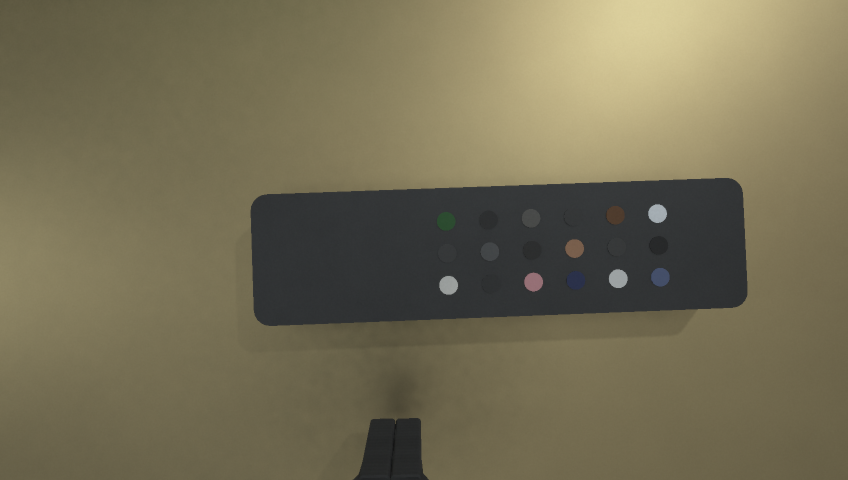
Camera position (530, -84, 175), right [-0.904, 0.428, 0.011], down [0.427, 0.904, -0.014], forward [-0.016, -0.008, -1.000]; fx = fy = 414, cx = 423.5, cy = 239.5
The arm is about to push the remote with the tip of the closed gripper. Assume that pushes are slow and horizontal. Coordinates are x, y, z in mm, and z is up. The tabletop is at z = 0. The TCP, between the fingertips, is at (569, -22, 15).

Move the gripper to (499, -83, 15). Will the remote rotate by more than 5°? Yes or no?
Yes
